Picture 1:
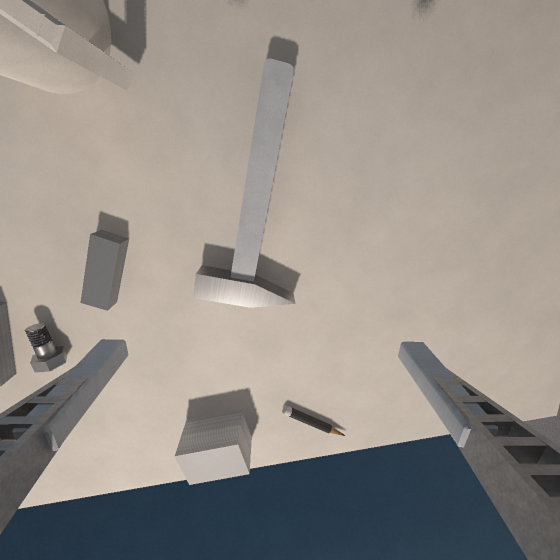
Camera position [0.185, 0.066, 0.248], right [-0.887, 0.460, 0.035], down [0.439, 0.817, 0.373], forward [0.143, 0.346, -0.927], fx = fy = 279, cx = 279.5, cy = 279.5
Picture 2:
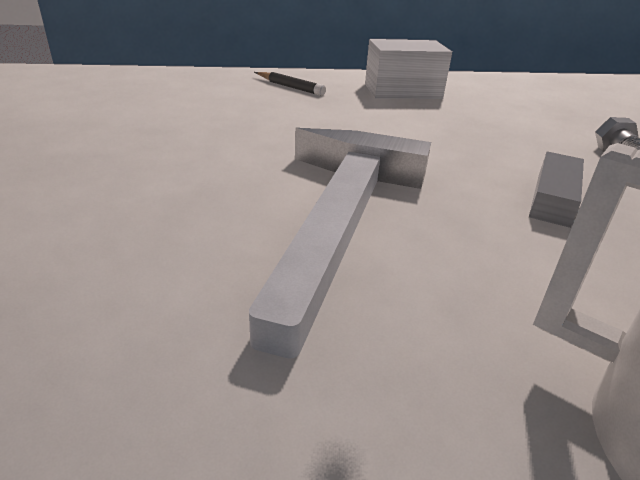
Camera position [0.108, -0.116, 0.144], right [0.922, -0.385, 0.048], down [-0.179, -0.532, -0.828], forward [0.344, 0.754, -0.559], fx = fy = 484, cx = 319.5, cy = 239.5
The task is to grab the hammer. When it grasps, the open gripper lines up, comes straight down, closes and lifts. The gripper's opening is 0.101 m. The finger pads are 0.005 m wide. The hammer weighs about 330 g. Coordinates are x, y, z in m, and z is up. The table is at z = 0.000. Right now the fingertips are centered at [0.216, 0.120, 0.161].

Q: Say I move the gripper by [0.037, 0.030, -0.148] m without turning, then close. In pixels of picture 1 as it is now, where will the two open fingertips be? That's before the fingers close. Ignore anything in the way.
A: [192, 290] and [302, 292]

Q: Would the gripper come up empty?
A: No.
